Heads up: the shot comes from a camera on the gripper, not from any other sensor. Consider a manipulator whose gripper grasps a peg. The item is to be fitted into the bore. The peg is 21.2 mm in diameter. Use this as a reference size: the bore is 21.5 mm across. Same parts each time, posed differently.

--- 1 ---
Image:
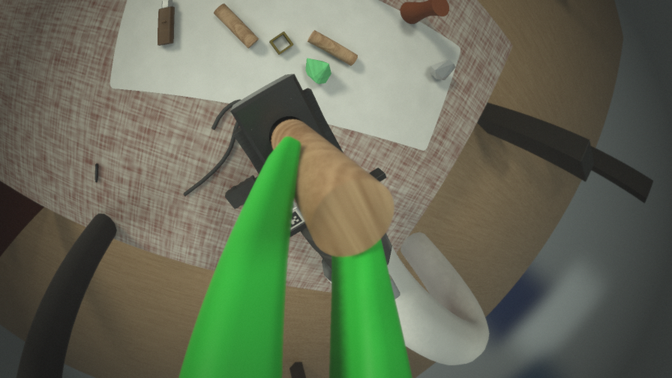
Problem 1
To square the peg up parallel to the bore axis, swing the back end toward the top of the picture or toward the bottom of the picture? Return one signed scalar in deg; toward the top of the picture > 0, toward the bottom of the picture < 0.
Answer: 0

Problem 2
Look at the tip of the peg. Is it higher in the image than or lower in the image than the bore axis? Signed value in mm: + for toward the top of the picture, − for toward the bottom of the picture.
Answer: 0.0
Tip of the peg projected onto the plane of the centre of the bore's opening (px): (288, 135)

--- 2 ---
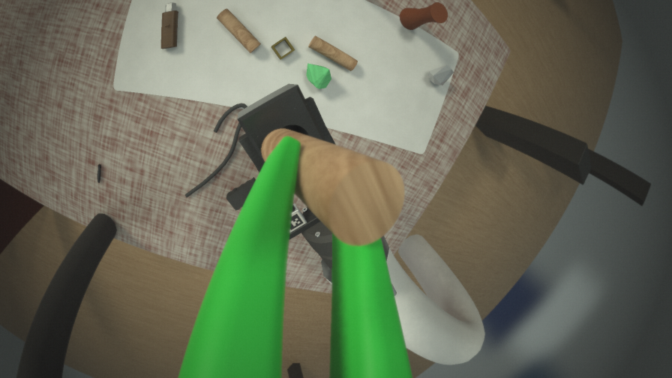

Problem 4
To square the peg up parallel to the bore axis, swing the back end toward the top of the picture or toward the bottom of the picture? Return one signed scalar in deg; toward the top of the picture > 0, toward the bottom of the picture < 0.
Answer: -5

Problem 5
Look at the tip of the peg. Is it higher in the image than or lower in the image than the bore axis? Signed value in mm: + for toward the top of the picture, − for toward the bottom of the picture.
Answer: 2.0
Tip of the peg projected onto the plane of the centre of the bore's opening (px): (277, 141)

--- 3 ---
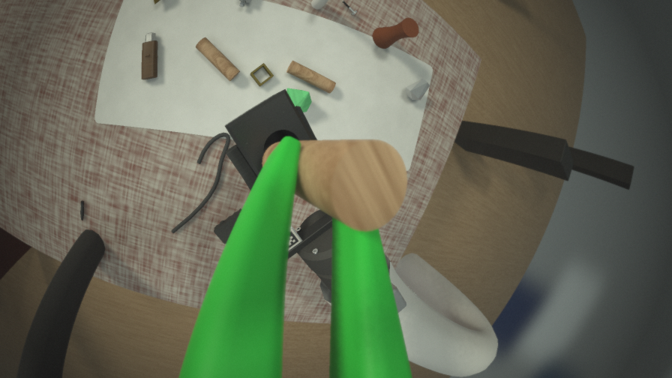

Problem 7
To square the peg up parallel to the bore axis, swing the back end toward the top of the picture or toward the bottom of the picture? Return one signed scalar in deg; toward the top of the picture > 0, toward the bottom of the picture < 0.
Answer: -5

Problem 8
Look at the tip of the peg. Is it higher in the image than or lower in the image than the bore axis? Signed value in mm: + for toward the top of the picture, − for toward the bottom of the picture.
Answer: -5.2
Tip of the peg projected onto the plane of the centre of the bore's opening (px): (277, 158)

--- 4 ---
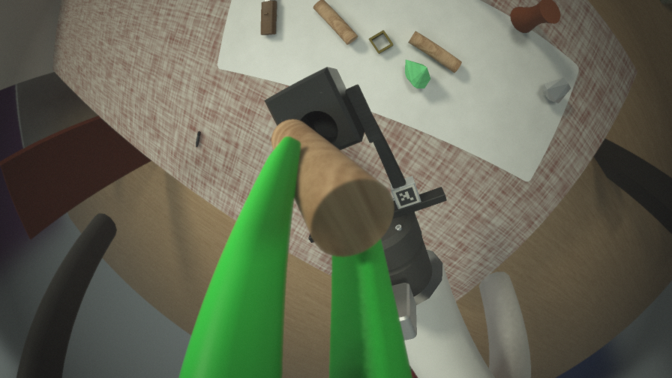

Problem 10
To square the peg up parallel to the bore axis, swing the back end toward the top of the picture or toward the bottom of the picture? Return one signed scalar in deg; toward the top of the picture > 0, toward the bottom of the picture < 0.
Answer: 1

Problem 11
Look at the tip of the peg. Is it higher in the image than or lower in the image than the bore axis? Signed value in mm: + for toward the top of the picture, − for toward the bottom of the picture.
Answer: -3.1
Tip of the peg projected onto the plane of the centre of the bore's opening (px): (296, 136)

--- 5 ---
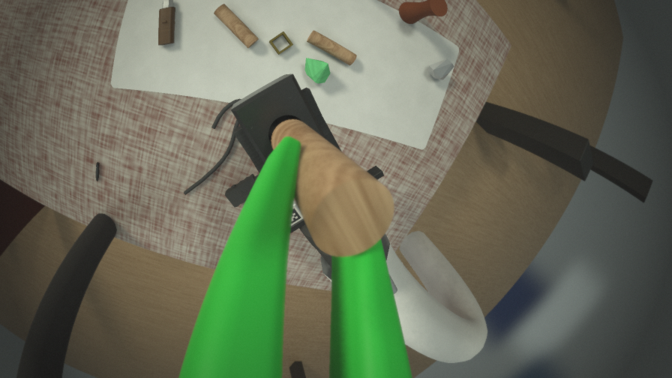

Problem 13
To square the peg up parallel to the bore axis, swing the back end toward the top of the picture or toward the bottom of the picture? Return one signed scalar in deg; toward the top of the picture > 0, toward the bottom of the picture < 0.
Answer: 0

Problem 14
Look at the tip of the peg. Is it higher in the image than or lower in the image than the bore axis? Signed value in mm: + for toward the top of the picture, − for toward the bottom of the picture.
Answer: 0.0
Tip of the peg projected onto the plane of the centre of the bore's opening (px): (287, 133)

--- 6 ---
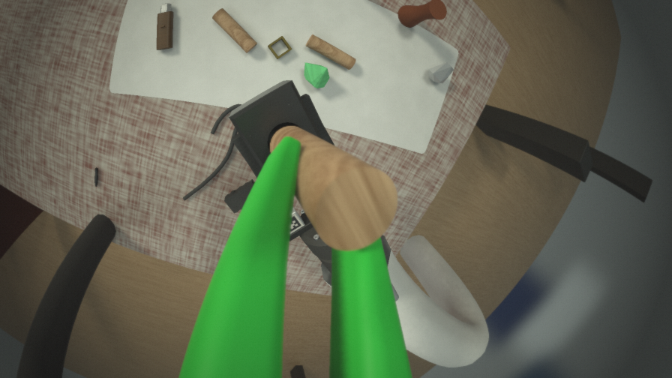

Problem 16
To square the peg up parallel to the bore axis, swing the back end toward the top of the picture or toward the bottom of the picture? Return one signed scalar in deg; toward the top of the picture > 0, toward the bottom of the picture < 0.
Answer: -3

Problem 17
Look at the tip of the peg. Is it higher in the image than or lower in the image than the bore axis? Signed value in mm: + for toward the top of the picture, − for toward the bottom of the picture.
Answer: 0.0
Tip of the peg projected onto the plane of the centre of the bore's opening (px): (286, 141)
